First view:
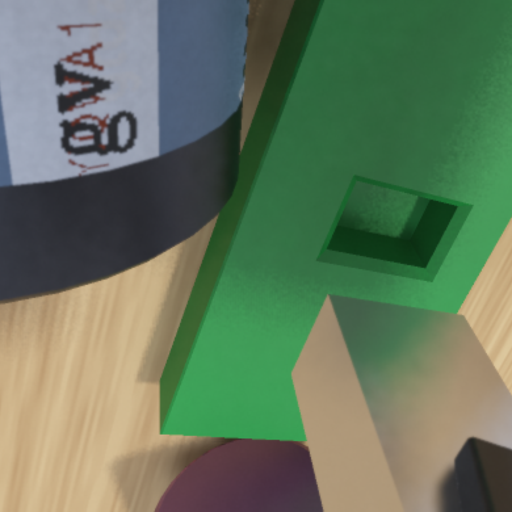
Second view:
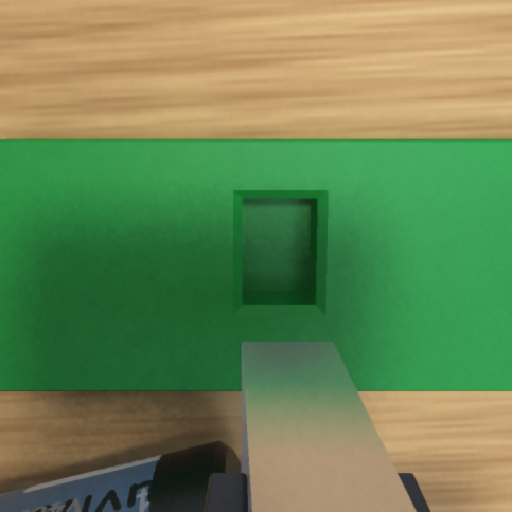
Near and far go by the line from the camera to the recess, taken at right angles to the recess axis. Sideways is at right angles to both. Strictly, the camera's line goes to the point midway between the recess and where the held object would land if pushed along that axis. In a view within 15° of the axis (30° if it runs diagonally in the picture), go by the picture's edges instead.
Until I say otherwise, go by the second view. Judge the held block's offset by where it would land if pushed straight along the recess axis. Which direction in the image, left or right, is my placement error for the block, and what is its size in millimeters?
Left, 7 mm
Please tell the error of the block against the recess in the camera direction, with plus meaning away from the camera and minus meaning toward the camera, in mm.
+16 mm
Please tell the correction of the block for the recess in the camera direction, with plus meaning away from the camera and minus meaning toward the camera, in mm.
-16 mm
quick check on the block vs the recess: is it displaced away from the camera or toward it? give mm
away from the camera, 16 mm
